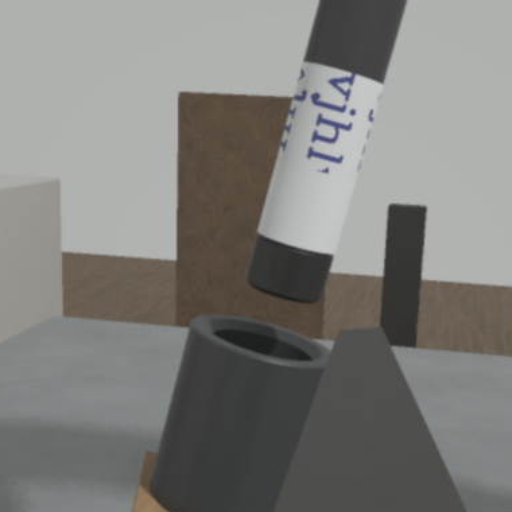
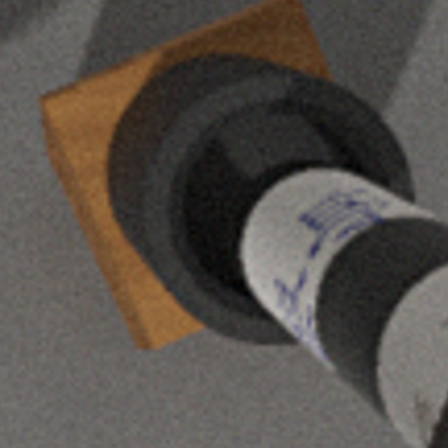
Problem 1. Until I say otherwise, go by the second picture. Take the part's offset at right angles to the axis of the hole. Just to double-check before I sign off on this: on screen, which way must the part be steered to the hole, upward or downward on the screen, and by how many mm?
Upward, 1.1 mm
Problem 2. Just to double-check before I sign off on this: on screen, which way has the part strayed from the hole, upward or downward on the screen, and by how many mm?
Downward, 1.1 mm
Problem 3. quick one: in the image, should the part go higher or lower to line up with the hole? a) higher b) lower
a
